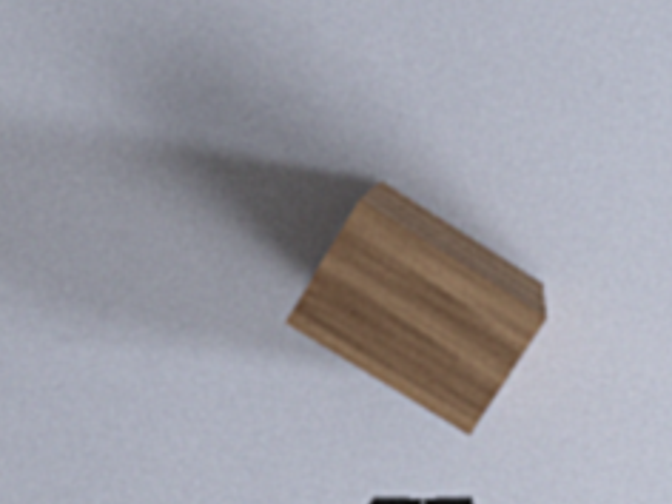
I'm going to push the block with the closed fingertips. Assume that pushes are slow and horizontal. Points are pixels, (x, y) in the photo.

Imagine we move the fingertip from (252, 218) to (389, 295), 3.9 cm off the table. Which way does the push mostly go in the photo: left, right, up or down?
right

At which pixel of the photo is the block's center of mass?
(423, 301)

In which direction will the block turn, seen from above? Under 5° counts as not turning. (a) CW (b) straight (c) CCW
b
